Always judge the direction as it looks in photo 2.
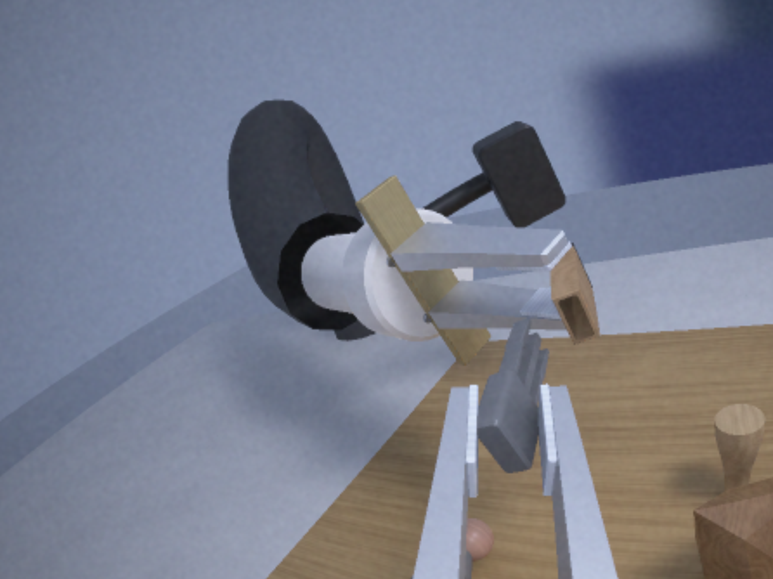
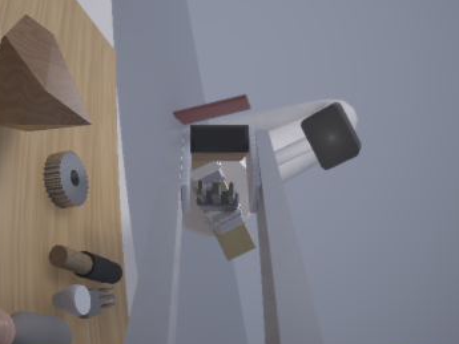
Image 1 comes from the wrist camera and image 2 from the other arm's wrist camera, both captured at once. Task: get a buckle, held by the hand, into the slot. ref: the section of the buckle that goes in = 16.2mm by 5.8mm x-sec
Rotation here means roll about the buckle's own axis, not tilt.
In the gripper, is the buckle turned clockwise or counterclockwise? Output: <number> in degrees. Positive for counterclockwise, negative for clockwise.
-29
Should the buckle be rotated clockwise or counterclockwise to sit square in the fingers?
counterclockwise
